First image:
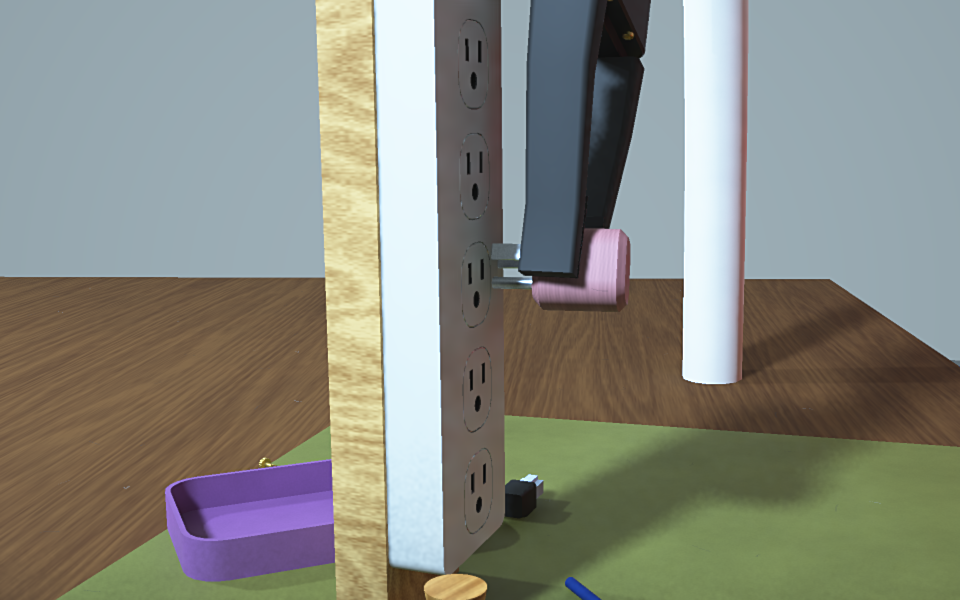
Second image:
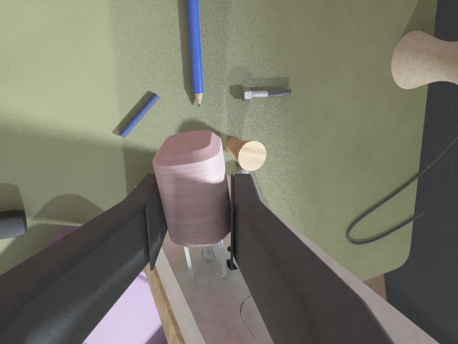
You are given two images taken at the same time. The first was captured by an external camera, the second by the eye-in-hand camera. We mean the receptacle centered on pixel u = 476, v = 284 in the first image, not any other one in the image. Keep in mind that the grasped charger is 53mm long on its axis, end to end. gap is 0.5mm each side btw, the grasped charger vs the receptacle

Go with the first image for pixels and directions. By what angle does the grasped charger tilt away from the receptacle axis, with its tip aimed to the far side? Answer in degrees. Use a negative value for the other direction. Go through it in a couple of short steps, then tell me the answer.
If it were straight, the grasped charger would be seen about 69° from end-on
It's seen about 77° from end-on
Its back end leans 77 - 69 = 8° to the far side, so its tip points to the near side
Answer: -8

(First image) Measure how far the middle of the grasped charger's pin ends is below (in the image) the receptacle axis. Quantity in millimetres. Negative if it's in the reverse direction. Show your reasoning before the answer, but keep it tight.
Tip at (493, 268), receptacle at (476, 284)
Gap along the axis ≈ 1.5 mm
Pushed straight in, it lands at (490, 268)
Its miss has a component of 17.0 px toward the top of the picture
Scale that way ≈ 2.54 px/mm
Offset = 17.0 / 2.54 = 6.7 mm
Answer: -6.7

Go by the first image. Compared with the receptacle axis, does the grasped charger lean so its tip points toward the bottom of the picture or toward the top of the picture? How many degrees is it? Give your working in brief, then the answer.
Tip at (493, 268)
50 mm back along its center line: (619, 270)
If it were straight, that would be at (615, 273)
The difference has a component of 3.0 px toward the top of the picture
At about 2.59 px/mm, that's 3.0 / 2.59 = 1.2 mm
Its back end leans asin(1.2 / 50) = 1° that way, so its tip points toward the bottom of the picture
Answer: down, 1°

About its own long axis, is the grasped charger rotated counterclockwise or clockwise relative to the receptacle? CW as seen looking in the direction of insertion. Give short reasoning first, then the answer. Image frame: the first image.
Across its tip, its midline runs from (492, 288) to (495, 248)
Matched to the receptacle, that would run from (494, 288) to (493, 248)
So it's rolled about 23° clockwise
Answer: clockwise

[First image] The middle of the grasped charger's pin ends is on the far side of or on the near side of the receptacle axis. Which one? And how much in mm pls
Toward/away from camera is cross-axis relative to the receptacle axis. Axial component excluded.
far side, 14.3 mm

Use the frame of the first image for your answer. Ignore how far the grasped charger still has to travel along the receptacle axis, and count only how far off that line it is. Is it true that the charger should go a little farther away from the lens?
No

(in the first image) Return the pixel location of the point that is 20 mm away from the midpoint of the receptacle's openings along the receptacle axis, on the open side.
(525, 286)

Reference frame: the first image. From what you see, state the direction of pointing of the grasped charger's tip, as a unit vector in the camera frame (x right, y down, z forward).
[-0.97, -0.02, 0.23]

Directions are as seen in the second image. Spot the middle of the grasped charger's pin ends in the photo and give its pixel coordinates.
(210, 265)

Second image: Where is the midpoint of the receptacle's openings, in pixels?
(239, 255)

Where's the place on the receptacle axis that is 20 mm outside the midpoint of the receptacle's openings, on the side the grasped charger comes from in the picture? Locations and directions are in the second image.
(239, 213)

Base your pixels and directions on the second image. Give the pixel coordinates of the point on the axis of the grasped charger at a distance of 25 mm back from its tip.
(200, 211)

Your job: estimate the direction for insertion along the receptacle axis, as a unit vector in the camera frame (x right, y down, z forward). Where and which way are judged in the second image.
[0.00, 0.95, 0.31]

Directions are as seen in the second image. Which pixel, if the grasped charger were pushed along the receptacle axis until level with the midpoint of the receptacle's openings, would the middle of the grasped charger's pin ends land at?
(210, 268)

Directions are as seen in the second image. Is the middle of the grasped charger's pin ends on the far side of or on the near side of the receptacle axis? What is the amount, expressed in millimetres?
near side, 9.7 mm
